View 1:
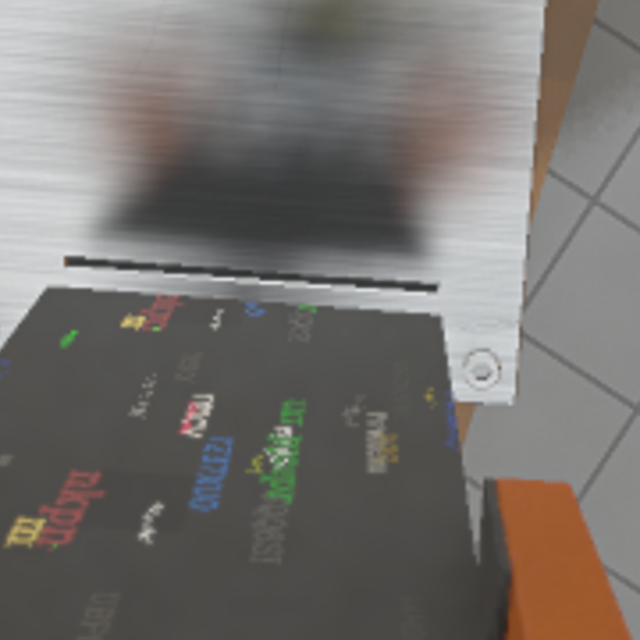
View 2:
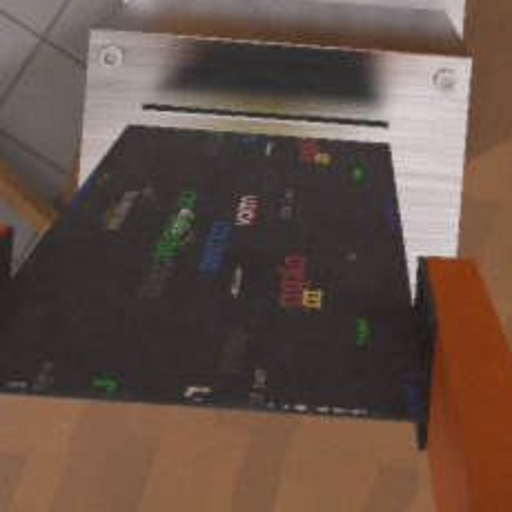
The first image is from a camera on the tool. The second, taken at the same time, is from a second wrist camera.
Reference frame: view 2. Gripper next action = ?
It's lined up and straight, so slide it straight in.
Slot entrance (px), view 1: (252, 276)
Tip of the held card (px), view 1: (244, 302)
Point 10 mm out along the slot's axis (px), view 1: (246, 299)
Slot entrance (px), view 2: (264, 116)
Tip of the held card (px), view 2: (259, 135)
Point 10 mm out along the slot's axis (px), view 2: (260, 131)
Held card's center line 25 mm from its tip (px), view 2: (245, 182)
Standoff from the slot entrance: 11.8 mm
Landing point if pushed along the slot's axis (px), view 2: (264, 117)
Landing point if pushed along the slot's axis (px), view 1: (252, 275)
